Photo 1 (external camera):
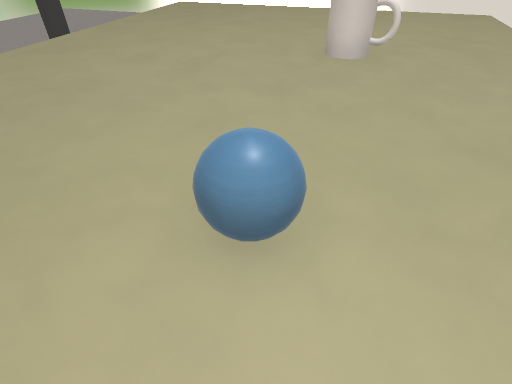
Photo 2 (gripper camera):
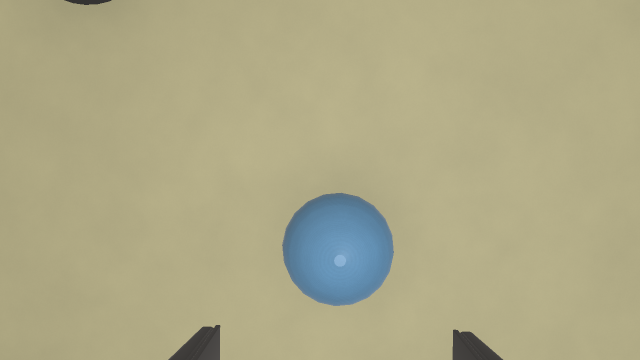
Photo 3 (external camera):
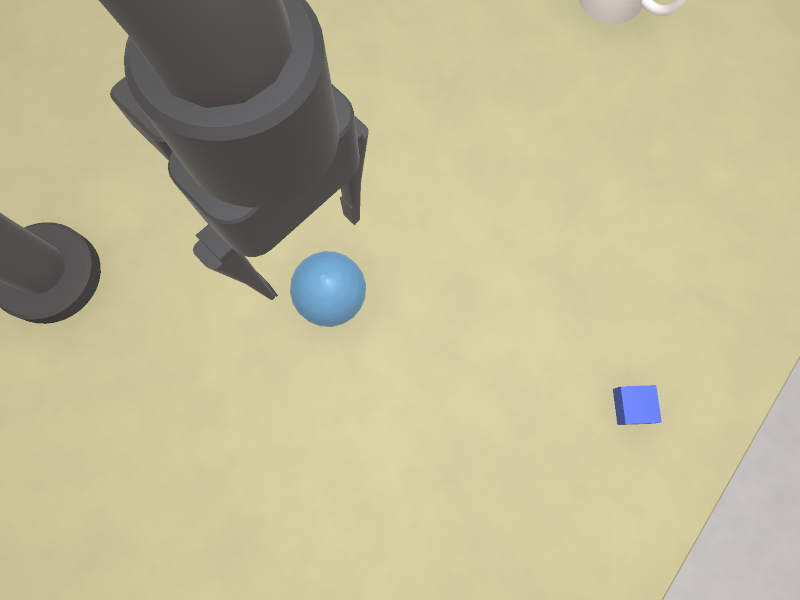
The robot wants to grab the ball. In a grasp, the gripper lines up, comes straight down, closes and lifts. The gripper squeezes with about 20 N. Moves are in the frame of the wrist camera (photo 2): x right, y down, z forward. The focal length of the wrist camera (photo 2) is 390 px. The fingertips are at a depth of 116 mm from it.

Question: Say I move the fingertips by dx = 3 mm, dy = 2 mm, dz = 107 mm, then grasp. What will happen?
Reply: It's held firmly, and lifts cleanly.

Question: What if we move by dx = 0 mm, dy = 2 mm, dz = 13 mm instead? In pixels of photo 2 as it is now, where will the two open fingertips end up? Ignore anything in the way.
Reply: (231, 331) and (439, 335)

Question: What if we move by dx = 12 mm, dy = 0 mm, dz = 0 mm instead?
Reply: (259, 343) and (491, 347)

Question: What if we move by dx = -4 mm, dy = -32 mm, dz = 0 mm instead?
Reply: (208, 235) and (440, 239)
